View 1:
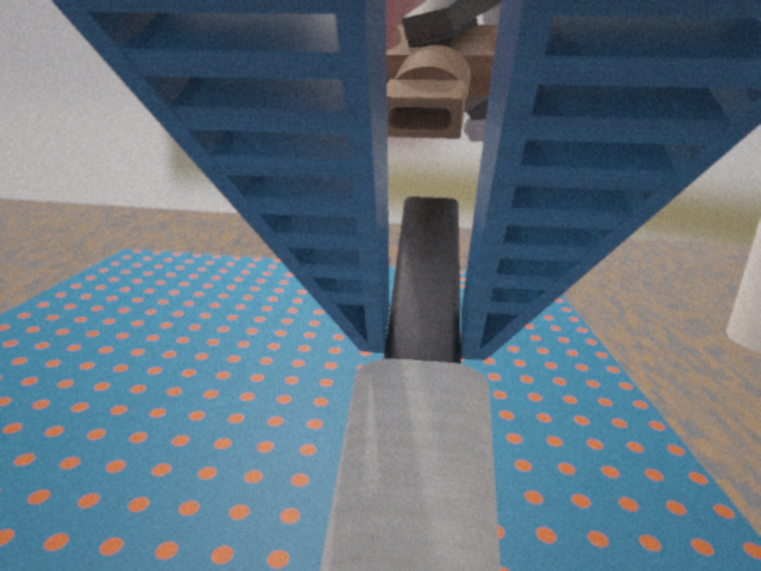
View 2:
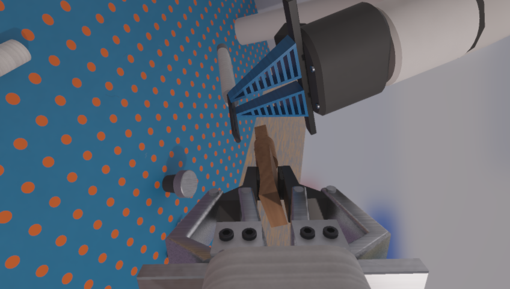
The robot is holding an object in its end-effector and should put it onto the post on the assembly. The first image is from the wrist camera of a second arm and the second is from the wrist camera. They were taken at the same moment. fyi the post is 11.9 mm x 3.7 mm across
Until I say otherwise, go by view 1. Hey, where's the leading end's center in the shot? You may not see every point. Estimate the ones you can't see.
(420, 118)
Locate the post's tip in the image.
(431, 204)
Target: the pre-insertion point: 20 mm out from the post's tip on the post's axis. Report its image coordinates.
(433, 160)
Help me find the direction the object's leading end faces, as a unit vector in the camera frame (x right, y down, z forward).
[-0.18, 0.61, -0.77]
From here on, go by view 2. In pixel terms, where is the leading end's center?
(262, 134)
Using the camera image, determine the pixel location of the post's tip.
(236, 137)
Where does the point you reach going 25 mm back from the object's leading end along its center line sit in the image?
(266, 159)
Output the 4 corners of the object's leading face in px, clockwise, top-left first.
(254, 127), (265, 124), (270, 141), (259, 144)
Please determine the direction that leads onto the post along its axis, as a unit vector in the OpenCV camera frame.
[-0.15, -0.68, 0.72]
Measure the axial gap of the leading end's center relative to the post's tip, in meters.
0.0023
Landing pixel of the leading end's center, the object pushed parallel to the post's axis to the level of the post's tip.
(262, 132)
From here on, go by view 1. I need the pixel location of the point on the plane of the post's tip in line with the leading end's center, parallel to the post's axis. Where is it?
(419, 123)
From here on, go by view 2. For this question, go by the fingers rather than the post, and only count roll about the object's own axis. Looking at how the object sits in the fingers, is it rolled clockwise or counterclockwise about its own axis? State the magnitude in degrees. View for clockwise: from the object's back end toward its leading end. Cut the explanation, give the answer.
13° counterclockwise
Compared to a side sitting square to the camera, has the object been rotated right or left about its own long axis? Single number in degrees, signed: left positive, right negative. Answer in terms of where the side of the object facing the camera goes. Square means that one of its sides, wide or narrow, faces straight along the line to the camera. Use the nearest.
7
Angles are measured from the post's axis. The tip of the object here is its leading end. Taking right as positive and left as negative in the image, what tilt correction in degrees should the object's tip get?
-4°
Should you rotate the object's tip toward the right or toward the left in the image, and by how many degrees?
Toward the left, 4°
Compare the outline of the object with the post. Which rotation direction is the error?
Clockwise
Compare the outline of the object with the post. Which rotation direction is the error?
Clockwise
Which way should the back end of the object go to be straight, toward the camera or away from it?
Away from the camera, by 4°.
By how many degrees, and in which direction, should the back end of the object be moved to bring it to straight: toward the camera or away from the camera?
4°, away from the camera
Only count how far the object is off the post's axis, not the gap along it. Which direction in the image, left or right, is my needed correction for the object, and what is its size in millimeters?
Left, 18.4 mm
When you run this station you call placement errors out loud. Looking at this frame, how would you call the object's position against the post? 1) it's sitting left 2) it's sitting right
2
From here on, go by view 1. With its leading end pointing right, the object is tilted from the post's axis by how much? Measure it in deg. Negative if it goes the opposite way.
-5
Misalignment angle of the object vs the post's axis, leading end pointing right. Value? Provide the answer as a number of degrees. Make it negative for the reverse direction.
-5
